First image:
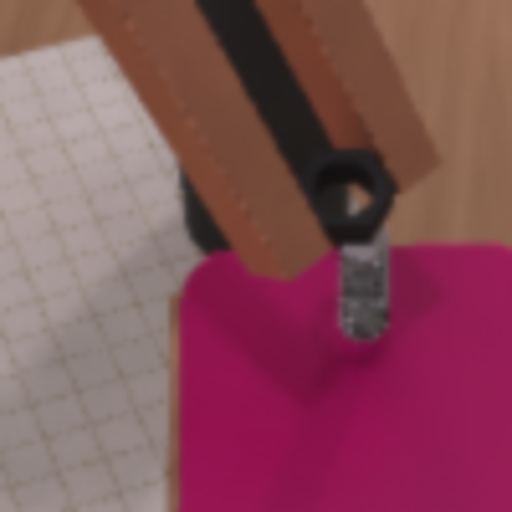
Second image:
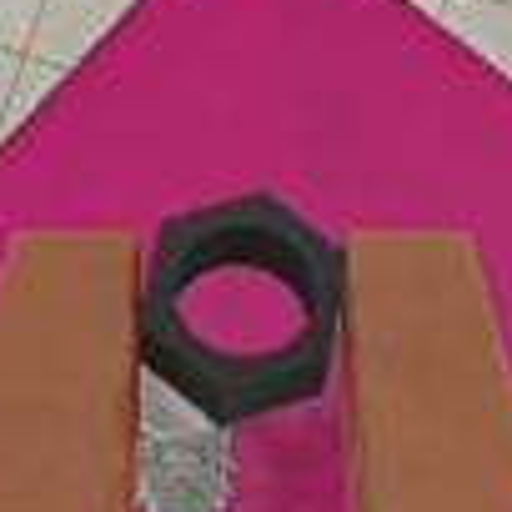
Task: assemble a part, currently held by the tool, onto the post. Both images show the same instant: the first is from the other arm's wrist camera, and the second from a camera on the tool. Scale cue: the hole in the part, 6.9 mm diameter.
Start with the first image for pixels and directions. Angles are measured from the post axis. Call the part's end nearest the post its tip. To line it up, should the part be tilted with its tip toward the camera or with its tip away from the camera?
Tilt it 4.9° with its tip toward the camera.
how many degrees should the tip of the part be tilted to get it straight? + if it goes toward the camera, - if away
+4.9°
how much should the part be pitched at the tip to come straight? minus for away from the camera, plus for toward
+4.9°
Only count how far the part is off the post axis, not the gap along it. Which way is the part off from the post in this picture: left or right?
left
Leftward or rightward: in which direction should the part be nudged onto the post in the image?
Rightward
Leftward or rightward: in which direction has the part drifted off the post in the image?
Leftward
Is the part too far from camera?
No
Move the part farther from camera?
Yes
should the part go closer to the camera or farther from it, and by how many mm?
farther from the camera, 2 mm
